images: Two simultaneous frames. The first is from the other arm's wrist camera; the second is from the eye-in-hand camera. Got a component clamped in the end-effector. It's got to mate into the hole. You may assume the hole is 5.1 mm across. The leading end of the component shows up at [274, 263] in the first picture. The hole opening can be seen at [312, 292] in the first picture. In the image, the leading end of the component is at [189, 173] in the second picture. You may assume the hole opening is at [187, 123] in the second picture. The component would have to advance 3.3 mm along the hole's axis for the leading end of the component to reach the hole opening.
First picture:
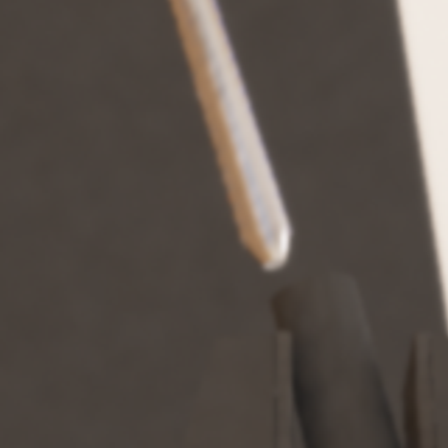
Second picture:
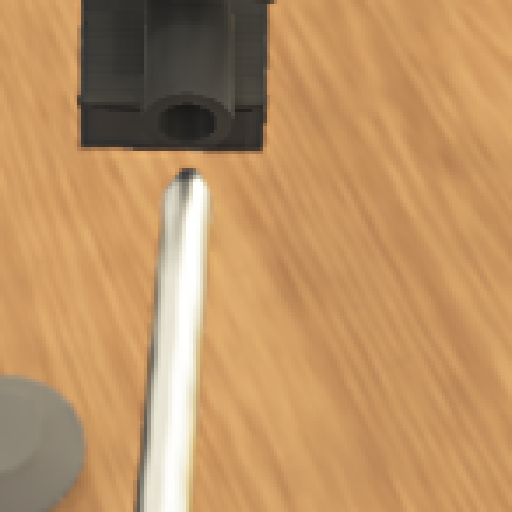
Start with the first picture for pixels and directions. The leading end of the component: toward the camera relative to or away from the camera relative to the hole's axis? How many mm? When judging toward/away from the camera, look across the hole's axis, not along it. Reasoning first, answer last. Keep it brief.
The first picture: tip at [274, 263], hole at [312, 292]
The second picture: tip at [189, 173], hole at [187, 123]
Let g be the gap along the axis, d the offset away from the first picture's camera, and s the offset to the right in the first picture
s ≈ -2.7 mm
In the first picture it looks 3.3 mm out along the axis: 0.94 g - 0.33 d = 3.3
In the second picture it looks 0.3 mm across the axis (right is positive): -0.99 d + 0.1 s = 0.3
Solving: g = 3.3 mm, d = -0.6 mm
Final answer: Toward, 0.6 mm
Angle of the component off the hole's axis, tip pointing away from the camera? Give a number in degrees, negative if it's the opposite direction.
-3
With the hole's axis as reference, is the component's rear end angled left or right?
Left
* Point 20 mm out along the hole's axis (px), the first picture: [263, 100]
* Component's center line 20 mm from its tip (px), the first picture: [218, 84]
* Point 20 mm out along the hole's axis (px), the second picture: [184, 323]
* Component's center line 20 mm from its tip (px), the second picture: [173, 385]
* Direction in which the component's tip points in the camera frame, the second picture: [0.09, -0.84, 0.54]
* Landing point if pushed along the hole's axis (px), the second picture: [190, 143]
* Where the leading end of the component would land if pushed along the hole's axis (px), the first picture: [282, 298]
